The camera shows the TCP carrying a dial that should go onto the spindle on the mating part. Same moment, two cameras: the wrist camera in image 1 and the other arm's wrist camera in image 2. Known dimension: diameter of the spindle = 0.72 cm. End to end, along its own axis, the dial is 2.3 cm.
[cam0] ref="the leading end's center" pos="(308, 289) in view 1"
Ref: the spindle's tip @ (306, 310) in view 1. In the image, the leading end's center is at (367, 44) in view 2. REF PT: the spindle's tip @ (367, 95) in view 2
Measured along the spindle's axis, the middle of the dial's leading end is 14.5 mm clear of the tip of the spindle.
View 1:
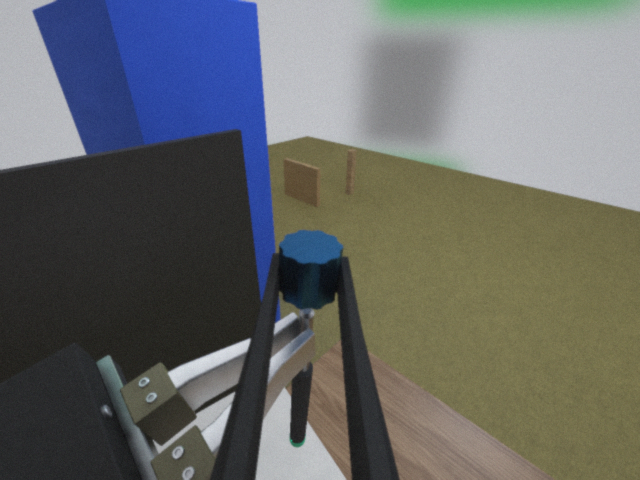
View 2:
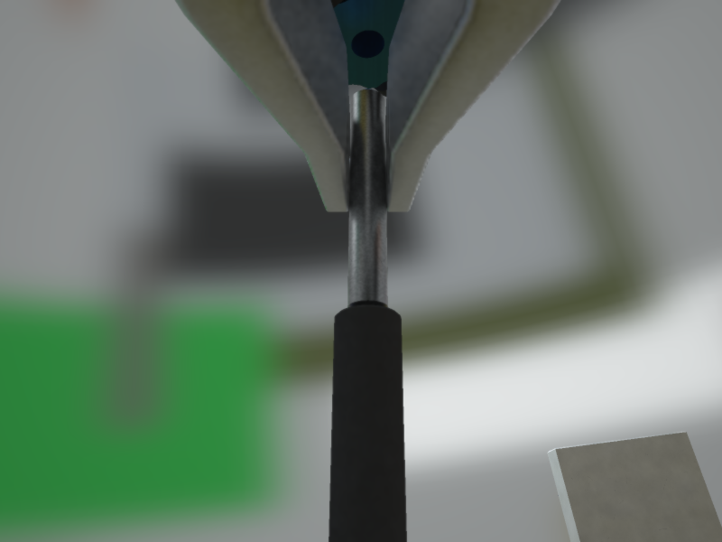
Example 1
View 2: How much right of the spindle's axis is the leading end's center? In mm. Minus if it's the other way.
0

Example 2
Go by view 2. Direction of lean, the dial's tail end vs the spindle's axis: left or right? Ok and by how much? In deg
5 degrees left

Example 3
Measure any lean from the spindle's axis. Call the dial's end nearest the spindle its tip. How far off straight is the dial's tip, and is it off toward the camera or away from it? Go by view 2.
4°, toward the camera

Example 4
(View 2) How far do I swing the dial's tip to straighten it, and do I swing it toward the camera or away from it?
4°, away from the camera
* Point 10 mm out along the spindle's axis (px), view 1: (308, 296)
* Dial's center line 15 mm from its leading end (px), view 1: (310, 261)
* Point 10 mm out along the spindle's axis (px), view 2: (367, 59)
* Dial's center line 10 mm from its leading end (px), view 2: (364, 14)
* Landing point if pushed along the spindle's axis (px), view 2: (367, 95)
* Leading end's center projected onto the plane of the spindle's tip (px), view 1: (307, 310)

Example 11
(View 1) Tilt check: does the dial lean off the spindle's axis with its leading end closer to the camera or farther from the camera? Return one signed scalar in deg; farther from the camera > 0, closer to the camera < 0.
-7

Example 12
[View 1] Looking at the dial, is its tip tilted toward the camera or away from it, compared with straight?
toward

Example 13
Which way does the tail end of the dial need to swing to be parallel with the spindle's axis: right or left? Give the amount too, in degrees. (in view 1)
1 degree right
